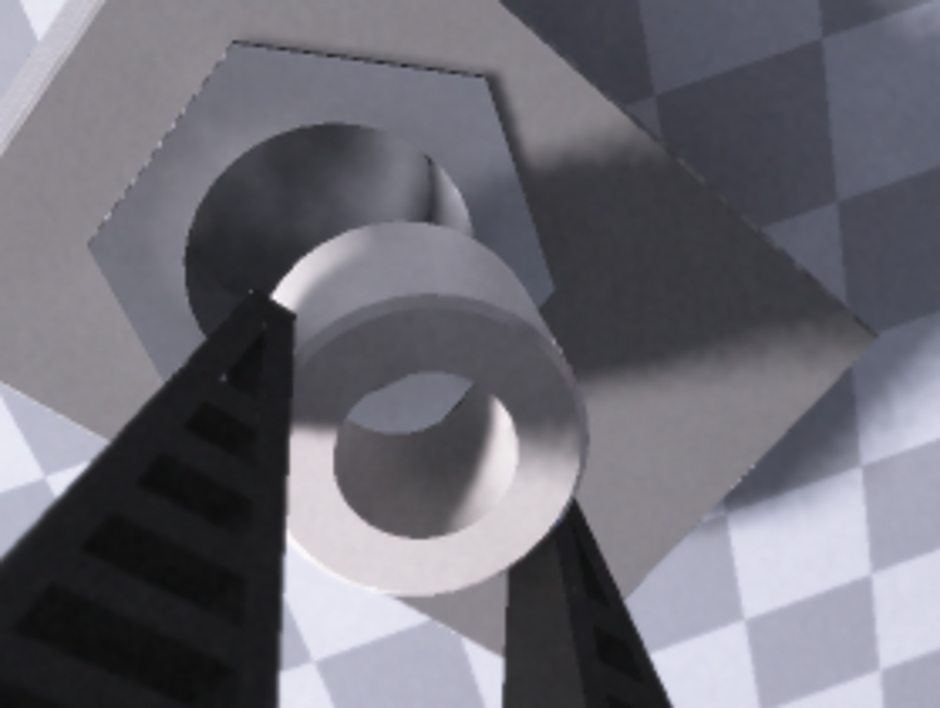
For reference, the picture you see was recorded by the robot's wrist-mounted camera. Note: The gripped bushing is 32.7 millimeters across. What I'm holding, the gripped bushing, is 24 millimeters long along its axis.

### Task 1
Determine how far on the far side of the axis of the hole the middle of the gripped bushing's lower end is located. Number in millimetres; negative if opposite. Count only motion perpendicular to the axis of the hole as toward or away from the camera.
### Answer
7

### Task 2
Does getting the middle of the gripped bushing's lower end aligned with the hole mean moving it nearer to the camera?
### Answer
Yes

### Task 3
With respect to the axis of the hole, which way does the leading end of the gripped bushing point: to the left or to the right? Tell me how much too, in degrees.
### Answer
Right, 3 deg

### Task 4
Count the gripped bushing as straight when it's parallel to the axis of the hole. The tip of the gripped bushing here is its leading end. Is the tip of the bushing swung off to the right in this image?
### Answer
Yes.

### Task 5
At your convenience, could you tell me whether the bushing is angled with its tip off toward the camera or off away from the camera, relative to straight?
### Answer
Away

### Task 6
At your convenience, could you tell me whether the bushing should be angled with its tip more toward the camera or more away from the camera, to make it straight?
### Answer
Toward

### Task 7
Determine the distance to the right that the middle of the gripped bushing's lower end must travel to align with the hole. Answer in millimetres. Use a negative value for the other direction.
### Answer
-3

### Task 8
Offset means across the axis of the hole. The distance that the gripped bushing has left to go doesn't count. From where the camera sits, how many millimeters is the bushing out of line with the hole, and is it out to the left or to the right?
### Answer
3 mm, to the right
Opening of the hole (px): x=333, y=269
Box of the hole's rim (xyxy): [184, 123, 475, 399]
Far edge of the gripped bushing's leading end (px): x=444, y=479
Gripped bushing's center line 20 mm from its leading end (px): x=420, y=438
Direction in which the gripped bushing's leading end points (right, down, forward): [-0.14, -0.46, 0.88]
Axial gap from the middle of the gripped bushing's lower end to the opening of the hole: 14 mm
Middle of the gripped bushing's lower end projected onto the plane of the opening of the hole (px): x=378, y=312
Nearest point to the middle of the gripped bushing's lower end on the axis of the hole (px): x=351, y=317
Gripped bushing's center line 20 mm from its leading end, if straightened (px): x=436, y=449
